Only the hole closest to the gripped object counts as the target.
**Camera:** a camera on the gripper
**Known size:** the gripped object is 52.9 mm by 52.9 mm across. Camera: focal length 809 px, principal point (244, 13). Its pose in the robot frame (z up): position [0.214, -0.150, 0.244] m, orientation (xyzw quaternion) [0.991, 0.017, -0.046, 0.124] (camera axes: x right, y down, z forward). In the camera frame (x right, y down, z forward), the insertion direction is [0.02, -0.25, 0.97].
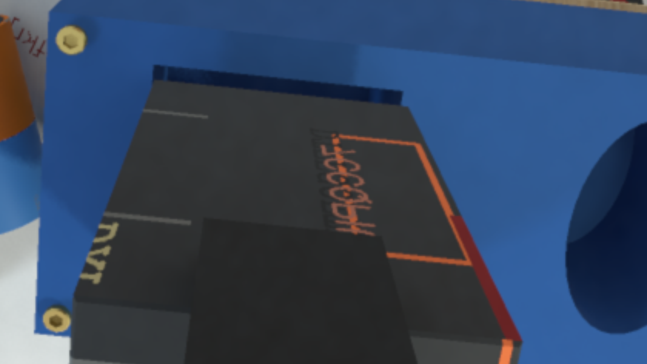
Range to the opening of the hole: 18.8 cm

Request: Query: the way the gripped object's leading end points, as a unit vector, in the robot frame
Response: [-0.08, 0.01, -1.00]
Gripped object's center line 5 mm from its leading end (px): (267, 218)
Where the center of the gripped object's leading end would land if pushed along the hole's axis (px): (267, 188)

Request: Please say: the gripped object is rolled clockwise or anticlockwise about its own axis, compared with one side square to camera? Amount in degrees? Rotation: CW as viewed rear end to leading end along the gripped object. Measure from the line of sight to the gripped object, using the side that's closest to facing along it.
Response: Clockwise, 7°
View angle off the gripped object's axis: 28°

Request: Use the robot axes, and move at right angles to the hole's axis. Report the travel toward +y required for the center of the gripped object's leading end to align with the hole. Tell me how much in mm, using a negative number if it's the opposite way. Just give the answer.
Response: -0.8

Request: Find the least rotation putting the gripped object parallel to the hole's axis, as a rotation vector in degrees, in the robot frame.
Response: [0, 0, 0]
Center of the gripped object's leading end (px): (267, 207)
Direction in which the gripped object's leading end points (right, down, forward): [0.02, -0.25, 0.97]
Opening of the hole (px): (264, 191)
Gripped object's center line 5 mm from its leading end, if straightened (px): (267, 218)
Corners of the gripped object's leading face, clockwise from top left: (154, 78), (408, 105), (371, 325), (136, 301)
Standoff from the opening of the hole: 8.6 mm

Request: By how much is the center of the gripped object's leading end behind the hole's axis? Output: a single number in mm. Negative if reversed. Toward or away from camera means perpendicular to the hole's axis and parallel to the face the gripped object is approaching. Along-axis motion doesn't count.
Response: -0.7
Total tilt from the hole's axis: 0°
